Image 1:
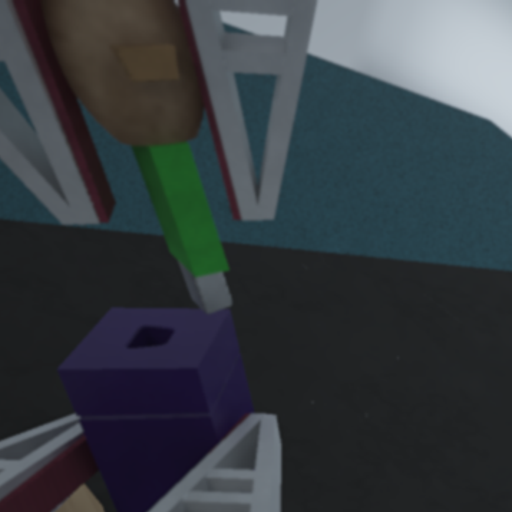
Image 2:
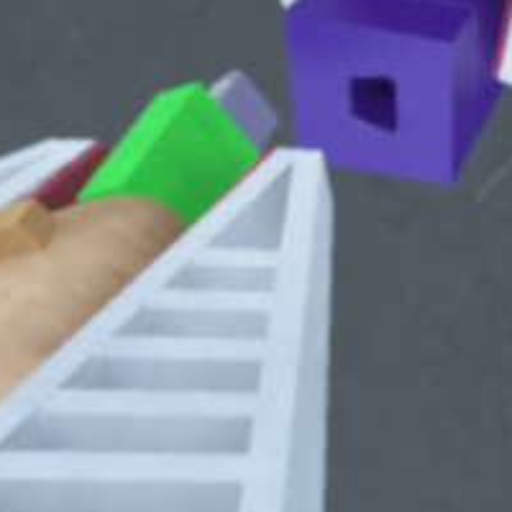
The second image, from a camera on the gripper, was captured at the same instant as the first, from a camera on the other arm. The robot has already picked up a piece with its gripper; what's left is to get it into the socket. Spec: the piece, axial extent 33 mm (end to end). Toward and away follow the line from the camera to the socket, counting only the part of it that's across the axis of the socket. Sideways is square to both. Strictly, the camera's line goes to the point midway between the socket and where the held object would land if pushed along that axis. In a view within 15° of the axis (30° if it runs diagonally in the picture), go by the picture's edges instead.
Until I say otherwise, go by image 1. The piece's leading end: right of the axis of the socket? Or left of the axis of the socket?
Right
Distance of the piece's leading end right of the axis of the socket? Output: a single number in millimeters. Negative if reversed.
7.0
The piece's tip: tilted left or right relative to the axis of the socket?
Right
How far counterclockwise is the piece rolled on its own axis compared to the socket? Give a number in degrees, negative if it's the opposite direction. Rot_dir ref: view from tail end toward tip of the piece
30.0
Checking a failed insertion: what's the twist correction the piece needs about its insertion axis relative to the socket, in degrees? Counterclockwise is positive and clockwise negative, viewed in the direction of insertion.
-30.0°
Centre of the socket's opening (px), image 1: (152,336)
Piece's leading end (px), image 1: (213,303)
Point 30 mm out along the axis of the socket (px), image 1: (61,51)
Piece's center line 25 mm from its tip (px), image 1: (129,59)
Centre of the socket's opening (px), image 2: (372,103)
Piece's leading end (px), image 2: (243,100)
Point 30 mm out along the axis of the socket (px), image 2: (207,341)
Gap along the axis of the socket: 5.3 mm
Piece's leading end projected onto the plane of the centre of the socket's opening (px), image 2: (271,67)
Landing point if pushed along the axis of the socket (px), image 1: (223,343)
